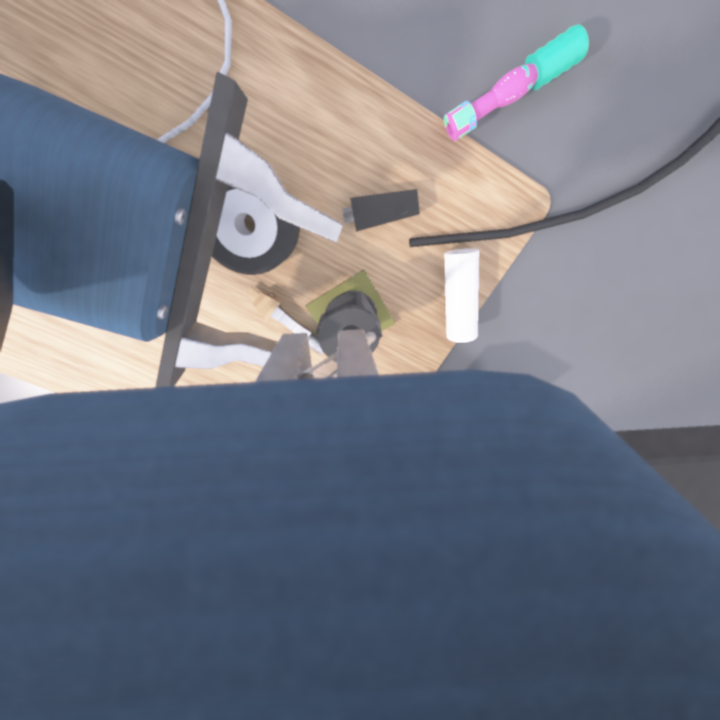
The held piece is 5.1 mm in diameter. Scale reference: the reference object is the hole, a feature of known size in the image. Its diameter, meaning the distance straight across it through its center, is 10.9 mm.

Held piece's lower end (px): (370, 337)
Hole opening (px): (351, 335)
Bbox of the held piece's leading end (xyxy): [365, 331, 375, 342]
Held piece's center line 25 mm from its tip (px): (362, 343)
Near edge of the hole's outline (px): (351, 325)
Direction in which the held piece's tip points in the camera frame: [0.18, -0.16, 0.97]
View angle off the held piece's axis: 10°

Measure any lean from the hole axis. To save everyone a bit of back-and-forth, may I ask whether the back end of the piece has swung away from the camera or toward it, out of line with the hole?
Toward

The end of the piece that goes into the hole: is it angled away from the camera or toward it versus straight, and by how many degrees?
Away from the camera, 16°
